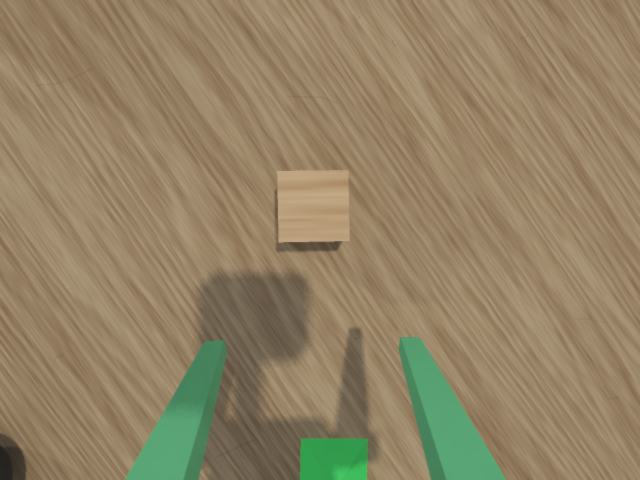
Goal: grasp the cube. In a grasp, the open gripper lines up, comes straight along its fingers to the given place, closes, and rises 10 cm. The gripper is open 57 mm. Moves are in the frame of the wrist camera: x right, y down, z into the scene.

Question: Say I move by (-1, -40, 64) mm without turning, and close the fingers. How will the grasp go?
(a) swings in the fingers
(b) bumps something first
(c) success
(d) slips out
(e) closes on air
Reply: c

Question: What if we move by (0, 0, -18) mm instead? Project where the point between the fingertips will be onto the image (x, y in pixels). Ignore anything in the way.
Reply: (311, 362)

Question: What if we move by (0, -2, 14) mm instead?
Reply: (313, 327)

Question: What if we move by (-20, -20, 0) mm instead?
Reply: (252, 282)

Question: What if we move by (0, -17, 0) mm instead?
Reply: (313, 294)
